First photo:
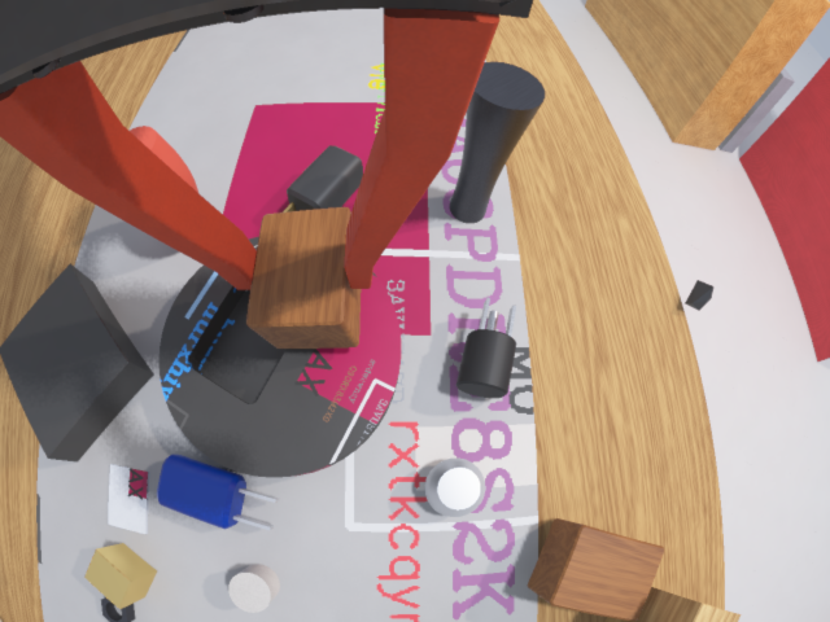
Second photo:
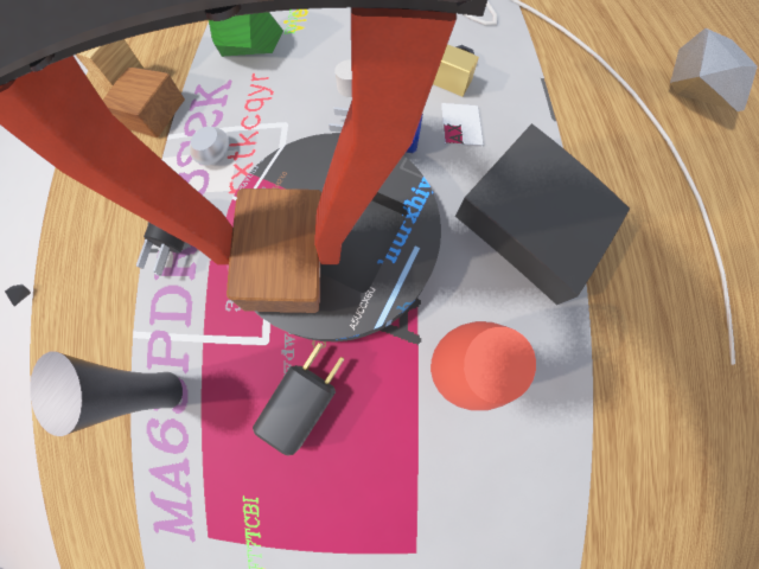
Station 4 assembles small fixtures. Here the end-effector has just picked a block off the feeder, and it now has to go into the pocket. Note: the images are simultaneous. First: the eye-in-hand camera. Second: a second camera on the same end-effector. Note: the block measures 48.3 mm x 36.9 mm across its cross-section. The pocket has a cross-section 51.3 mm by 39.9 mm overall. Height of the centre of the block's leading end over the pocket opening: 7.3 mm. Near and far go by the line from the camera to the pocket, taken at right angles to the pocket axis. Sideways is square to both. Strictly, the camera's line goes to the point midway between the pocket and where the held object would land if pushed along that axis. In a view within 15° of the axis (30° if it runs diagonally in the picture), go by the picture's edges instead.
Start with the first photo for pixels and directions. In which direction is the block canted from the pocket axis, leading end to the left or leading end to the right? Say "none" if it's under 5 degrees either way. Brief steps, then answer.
Leading end at [319, 295]
30 mm back along its center line: [298, 263]
If it were straight, that would be at [309, 263]
The difference has a component of 10.9 px to the left
At about 2.63 px/mm, that's 10.9 / 2.63 = 4.1 mm
Its upper end leans asin(4.1 / 30) = 8° that way, so its leading end points to the right
So: Right
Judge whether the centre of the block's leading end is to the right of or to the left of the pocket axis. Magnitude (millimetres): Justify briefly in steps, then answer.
Leading end at [319, 295], pocket at [245, 335]
Gap along the axis ≈ 7.3 mm
Pushed straight in, it lands at [321, 301]
Its miss has a component of 71.9 px to the right
Scale that way ≈ 2.14 px/mm
Offset = 71.9 / 2.14 = 33.6 mm
So: Right, 33.6 mm
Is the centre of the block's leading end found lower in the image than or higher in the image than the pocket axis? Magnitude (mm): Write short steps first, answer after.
Leading end at [319, 295], pocket at [245, 335]
Gap along the axis ≈ 7.3 mm
Pushed straight in, it lands at [321, 301]
Its miss has a component of 37.2 px toward the top of the picture
Scale that way ≈ 2.12 px/mm
Offset = 37.2 / 2.12 = 17.5 mm
So: Higher, 17.5 mm
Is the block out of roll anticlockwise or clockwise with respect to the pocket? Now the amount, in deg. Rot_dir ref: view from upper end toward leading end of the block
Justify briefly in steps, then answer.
Across its leading end, its midline runs from [282, 296] to [359, 293]
Matched to the pocket, that would run from [287, 280] to [354, 310]
So it's rolled about 27° anticlockwise
So: Anticlockwise, 27 degrees
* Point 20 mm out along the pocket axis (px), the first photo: [231, 320]
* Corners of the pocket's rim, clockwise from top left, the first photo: [242, 271], [311, 307], [253, 407], [184, 363]
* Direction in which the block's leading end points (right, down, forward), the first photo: [0.06, 0.35, 0.93]
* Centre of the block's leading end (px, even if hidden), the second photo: [282, 262]
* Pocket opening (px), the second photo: [353, 232]
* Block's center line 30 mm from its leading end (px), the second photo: [274, 241]
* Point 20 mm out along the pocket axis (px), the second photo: [351, 217]
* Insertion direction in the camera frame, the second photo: [-0.01, 0.22, 0.98]
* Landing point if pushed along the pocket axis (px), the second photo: [285, 266]
